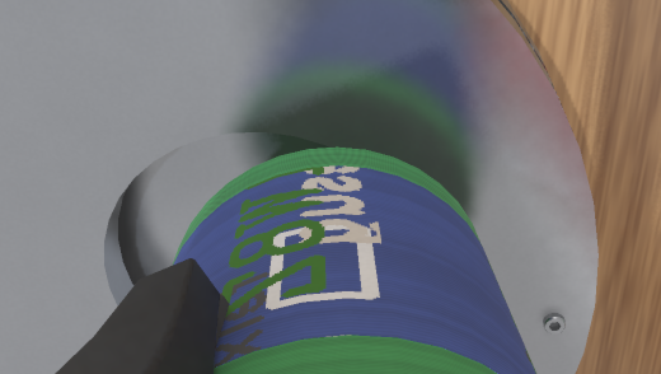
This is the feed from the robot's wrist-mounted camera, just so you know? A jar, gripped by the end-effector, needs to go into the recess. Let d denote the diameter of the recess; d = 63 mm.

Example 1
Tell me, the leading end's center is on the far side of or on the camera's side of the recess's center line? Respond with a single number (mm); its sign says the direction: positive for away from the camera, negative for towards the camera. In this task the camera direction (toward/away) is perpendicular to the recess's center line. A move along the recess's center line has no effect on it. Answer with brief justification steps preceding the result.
Leading end at (332, 288), recess at (266, 273)
Gap along the axis ≈ 13.9 mm
Pushed straight in, it lands at (338, 240)
Its miss has a component of 45.5 px towards the camera
Scale that way ≈ 4.19 px/mm
Offset = 45.5 / 4.19 = 10.9 mm
=> -10.9
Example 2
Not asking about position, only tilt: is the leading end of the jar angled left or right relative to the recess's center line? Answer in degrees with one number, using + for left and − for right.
5
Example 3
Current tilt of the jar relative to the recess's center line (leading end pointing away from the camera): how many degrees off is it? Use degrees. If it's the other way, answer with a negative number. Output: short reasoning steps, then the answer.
If it were straight, the jar would be seen about 40° from end-on
It's seen about 31° from end-on
Its back end leans 40 - 31 = 9° towards the camera, so its leading end points away from the camera
=> 9
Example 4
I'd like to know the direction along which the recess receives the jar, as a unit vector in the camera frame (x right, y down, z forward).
[0.00, -0.40, 0.92]
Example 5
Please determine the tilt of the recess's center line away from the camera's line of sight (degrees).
40
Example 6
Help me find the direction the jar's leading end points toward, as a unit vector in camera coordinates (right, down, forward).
[-0.11, -0.26, 0.96]
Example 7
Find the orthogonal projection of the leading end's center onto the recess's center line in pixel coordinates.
(252, 323)
